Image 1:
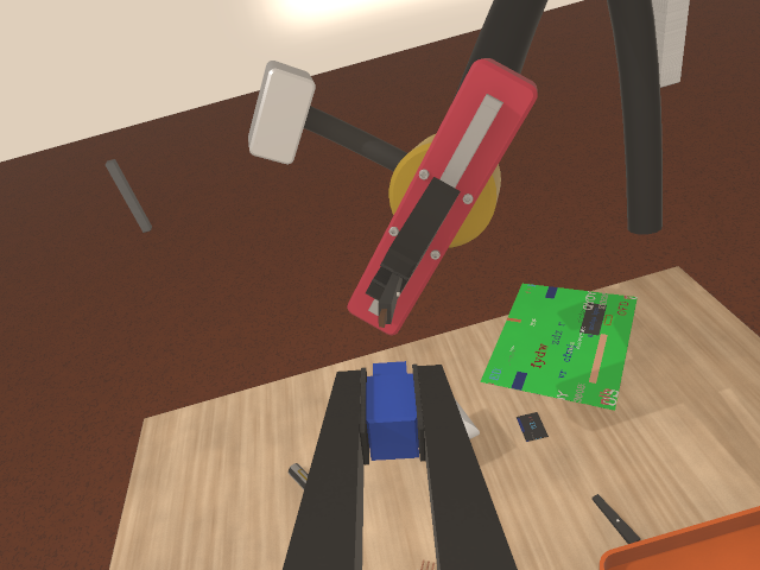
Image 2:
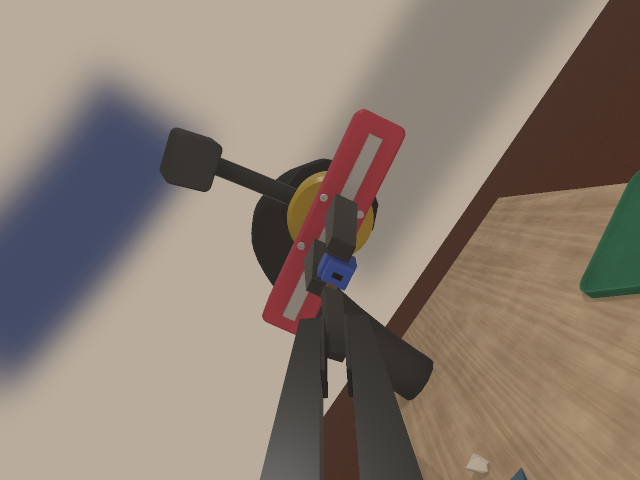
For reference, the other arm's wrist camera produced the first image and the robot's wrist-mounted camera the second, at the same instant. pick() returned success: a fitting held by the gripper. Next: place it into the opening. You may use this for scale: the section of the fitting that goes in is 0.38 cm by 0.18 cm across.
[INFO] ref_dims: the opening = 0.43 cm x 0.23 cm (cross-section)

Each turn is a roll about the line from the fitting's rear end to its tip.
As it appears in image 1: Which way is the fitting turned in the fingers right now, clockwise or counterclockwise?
Counterclockwise
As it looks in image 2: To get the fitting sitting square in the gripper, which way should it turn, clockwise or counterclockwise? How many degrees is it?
26 degrees counterclockwise
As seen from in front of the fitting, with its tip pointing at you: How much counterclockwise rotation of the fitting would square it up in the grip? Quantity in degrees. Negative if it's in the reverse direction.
-26
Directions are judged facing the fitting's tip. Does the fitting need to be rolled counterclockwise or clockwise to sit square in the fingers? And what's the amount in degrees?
26 degrees clockwise
